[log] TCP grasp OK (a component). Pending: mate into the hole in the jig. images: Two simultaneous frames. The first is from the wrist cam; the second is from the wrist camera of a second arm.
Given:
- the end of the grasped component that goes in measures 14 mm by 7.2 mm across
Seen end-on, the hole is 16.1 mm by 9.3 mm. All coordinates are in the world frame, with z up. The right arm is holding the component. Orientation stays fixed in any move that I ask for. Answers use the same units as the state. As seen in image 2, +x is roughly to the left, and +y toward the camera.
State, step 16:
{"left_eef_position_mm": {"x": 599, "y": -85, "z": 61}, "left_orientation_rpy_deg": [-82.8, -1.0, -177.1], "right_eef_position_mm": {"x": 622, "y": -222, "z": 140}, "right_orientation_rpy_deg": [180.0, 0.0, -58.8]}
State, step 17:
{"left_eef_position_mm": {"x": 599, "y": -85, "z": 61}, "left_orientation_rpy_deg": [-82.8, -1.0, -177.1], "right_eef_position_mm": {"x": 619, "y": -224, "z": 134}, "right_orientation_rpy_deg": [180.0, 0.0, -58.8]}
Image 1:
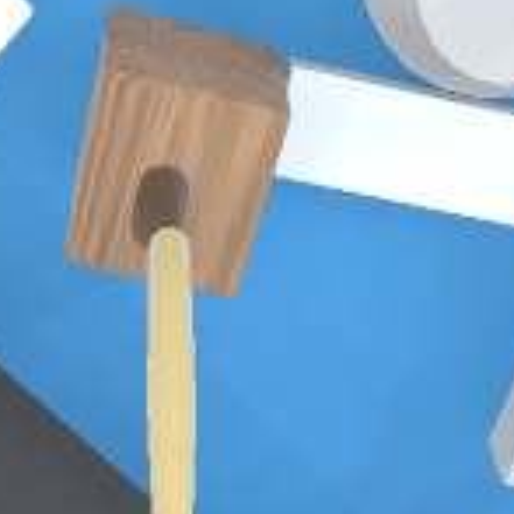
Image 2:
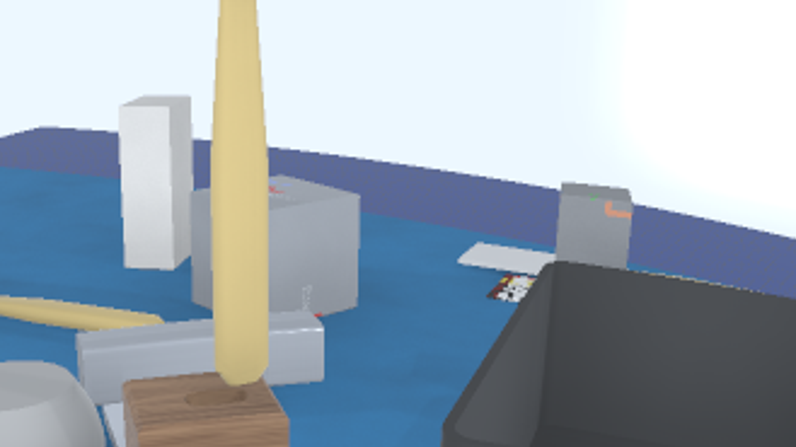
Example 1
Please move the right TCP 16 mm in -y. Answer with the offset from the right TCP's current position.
{"x": 0, "y": -16, "z": 0}
